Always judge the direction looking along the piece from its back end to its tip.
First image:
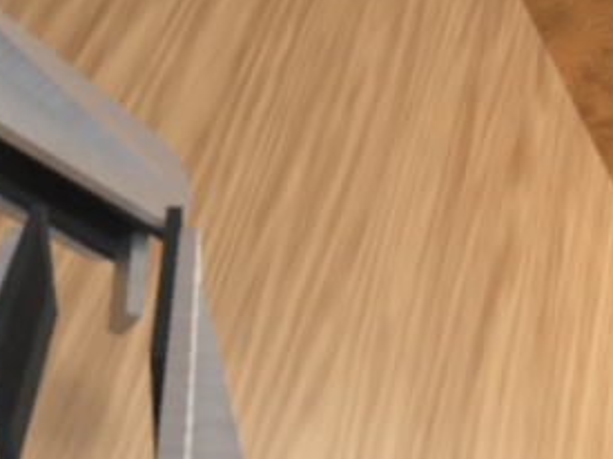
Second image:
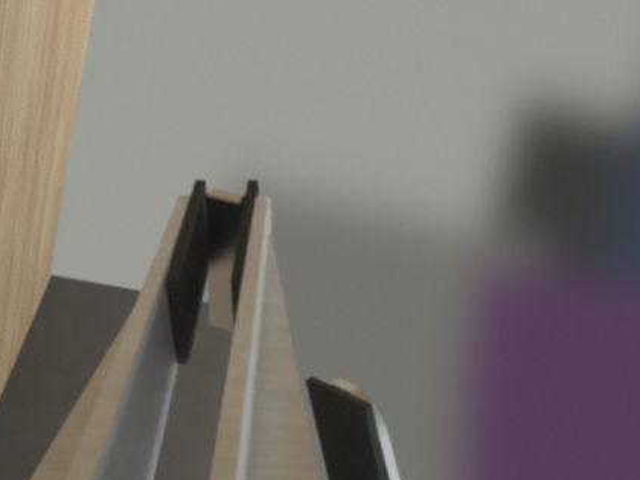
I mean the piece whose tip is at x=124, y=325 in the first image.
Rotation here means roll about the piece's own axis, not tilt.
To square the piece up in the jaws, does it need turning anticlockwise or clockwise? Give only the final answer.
anticlockwise

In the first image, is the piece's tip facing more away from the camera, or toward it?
toward
